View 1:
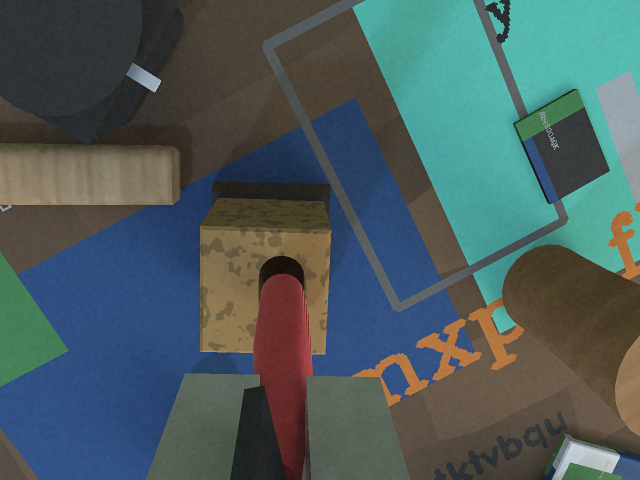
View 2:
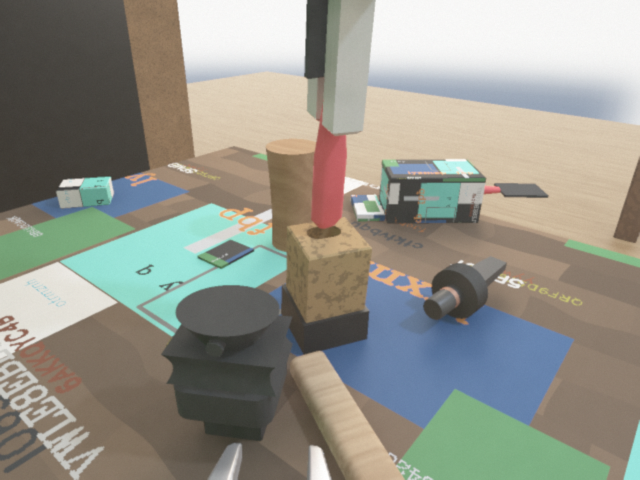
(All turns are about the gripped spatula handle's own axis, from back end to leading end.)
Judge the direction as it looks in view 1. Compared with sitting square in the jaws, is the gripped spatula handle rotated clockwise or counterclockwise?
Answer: Counterclockwise
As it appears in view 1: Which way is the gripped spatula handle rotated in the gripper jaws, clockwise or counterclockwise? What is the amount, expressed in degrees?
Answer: 14° counterclockwise
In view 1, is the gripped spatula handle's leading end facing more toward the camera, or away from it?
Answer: Away
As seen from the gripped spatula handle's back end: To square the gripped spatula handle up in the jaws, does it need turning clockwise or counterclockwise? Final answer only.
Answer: Clockwise
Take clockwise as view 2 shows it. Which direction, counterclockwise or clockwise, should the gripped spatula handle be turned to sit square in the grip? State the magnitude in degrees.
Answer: 14° clockwise
